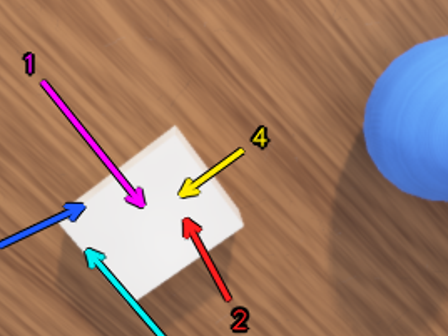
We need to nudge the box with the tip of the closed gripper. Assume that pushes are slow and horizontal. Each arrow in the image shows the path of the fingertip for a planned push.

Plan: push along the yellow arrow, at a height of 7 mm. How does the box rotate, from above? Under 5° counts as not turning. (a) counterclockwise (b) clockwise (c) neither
c
